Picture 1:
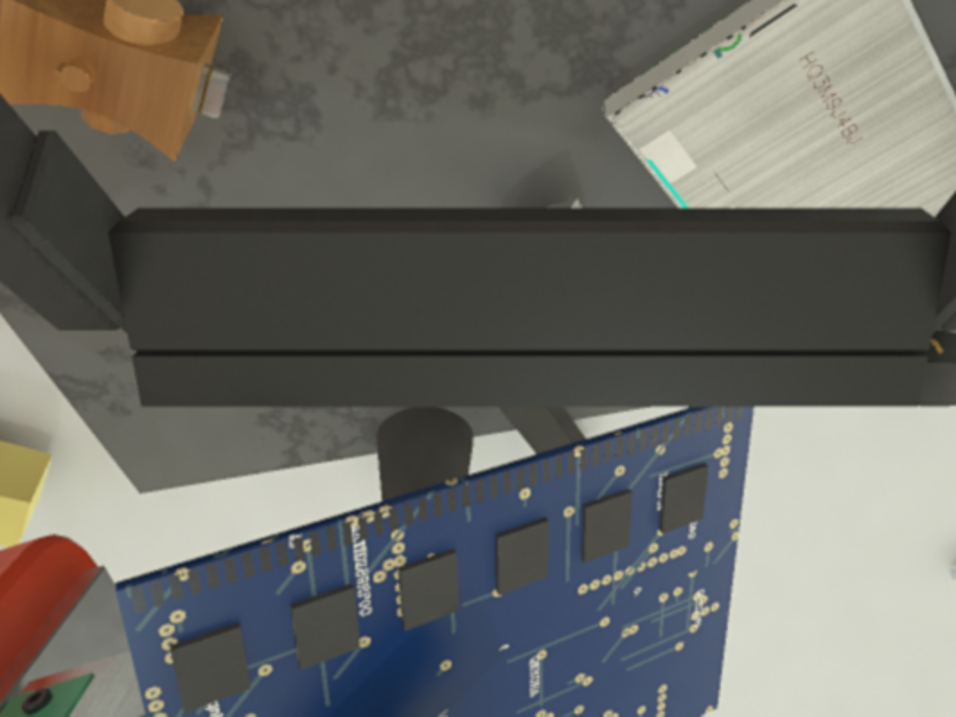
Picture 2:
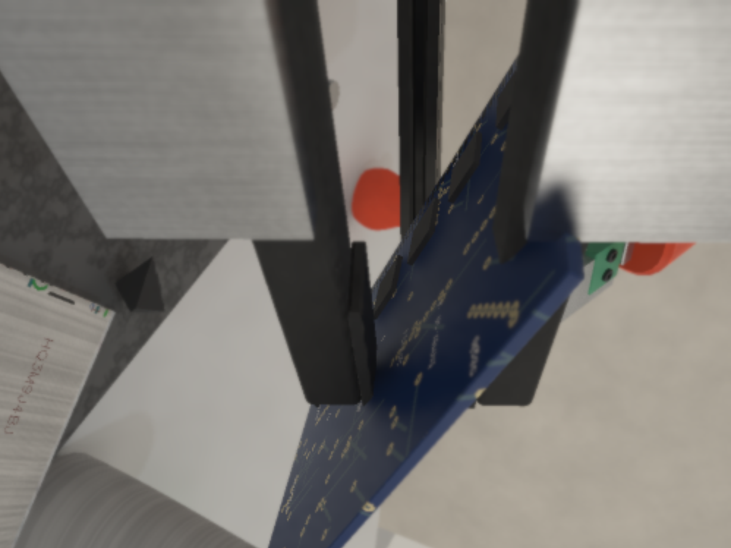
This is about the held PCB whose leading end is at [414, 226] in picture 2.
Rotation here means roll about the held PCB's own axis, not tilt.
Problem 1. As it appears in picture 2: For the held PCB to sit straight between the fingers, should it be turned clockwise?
No
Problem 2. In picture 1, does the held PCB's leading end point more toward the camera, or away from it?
Toward
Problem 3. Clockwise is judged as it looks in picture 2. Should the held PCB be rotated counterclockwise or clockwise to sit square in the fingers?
Counterclockwise
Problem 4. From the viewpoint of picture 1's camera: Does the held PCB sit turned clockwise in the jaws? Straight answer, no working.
No
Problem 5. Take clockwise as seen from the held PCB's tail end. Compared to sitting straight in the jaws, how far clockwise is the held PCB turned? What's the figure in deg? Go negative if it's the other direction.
28
